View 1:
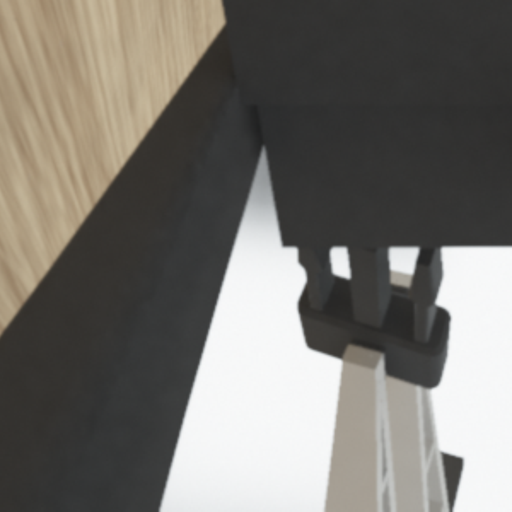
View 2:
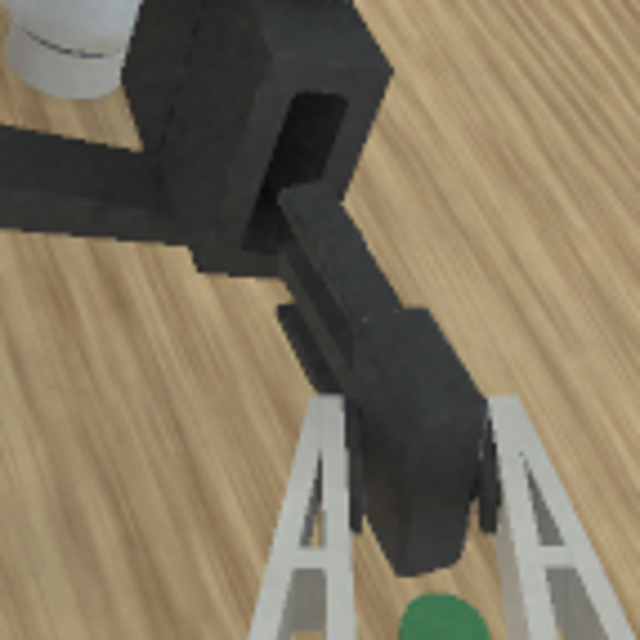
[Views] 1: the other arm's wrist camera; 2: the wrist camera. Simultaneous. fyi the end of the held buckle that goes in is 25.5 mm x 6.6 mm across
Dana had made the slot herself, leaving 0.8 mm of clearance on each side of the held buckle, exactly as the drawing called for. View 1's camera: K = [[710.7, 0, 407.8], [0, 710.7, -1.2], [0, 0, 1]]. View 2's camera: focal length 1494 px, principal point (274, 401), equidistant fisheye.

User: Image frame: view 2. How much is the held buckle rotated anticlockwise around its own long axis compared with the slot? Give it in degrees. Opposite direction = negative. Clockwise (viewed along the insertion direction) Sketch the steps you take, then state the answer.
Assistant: Across its leading end, its midline runs from (277, 256) to (323, 246)
Matched to the slot, that would run from (278, 250) to (321, 251)
So it's rolled about 17° anticlockwise
Final answer: 17
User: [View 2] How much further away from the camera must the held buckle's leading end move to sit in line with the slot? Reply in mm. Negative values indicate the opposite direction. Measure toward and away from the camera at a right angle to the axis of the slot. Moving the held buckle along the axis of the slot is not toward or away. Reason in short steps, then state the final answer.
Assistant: View 2: leading end at (300, 251), slot at (293, 176)
View 1: leading end at (367, 229), slot at (408, 200)
Let g be the gap along the axis, d the offset away from view 2's camera, and s the offset to the right in view 2
s ≈ -3.2 mm
In view 2 it looks 9.7 mm out along the axis: 0.62 g + 0.78 d + 0.01 s = 9.7
In view 1 it looks 4.4 mm out along the axis: 0.62 g - 0.46 d - 0.63 s = 4.4
Solving: g = 8.2 mm, d = 5.9 mm
Final answer: -5.9
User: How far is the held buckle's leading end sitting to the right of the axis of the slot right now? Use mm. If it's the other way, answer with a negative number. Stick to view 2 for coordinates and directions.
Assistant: -3.2
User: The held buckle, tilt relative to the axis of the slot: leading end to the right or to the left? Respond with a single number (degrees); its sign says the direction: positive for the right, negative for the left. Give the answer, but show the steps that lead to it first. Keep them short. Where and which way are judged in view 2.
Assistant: Leading end at (300, 251)
30 mm back along its center line: (387, 402)
If it were straight, that would be at (363, 402)
The difference has a component of 22.1 px to the right
At about 8.24 px/mm, that's 22.1 / 8.24 = 2.7 mm
Its back end leans asin(2.7 / 30) = 5° that way, so its leading end points to the left
Final answer: -5
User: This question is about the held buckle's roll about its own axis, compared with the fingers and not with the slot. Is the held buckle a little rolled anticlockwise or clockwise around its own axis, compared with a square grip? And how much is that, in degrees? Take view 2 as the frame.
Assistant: clockwise, 1°
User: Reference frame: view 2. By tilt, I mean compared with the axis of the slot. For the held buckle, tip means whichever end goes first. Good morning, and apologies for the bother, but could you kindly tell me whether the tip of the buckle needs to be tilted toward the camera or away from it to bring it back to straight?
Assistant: Away
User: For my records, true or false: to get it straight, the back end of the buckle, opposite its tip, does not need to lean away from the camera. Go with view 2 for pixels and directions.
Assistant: True
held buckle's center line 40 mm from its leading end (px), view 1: (375, 334)
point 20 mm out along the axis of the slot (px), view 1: (408, 276)
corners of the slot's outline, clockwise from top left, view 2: (294, 88), (351, 97), (291, 256), (237, 251)
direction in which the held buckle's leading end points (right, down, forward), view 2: [-0.34, -0.68, 0.65]
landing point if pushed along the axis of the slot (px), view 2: (285, 215)
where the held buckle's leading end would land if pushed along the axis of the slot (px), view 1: (365, 195)
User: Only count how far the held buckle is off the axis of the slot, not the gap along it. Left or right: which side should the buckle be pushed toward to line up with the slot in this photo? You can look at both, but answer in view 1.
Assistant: right
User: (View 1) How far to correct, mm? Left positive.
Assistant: -6.6 mm
